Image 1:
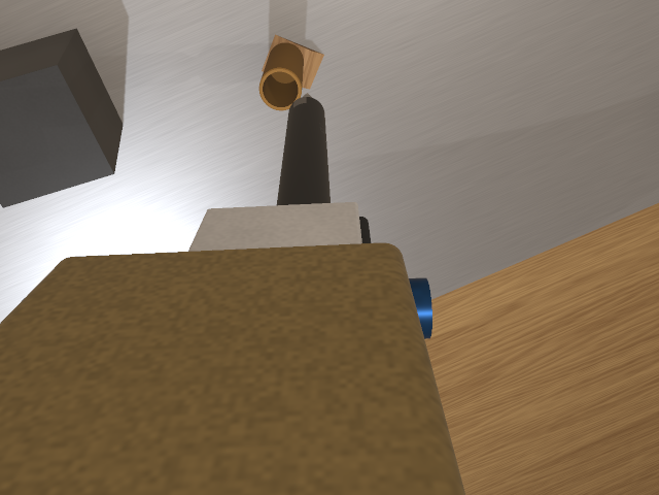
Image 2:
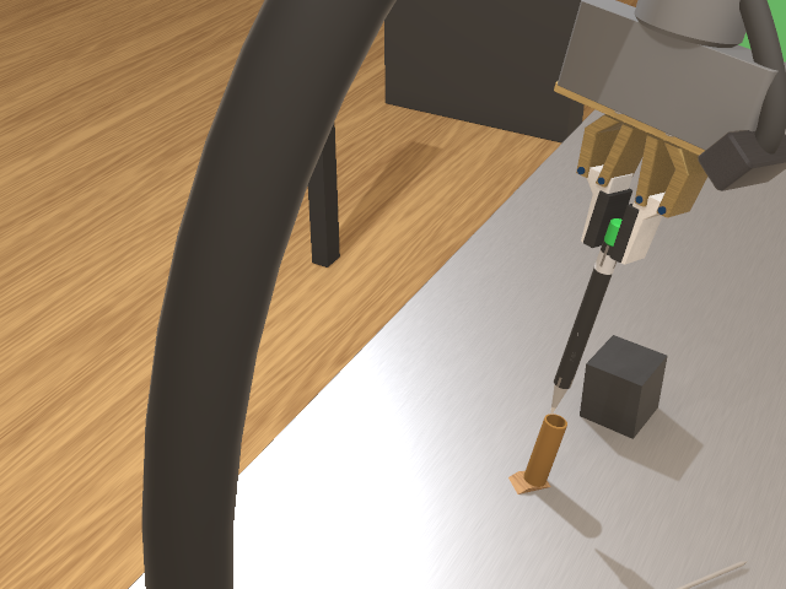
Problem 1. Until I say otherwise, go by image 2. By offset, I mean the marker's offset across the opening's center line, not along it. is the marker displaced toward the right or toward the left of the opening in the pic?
toward the left

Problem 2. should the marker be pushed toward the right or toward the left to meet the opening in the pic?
toward the right

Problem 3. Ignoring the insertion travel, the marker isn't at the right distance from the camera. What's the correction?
Move it farther from the camera.

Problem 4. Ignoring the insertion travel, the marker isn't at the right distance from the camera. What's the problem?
It's too close to the camera.
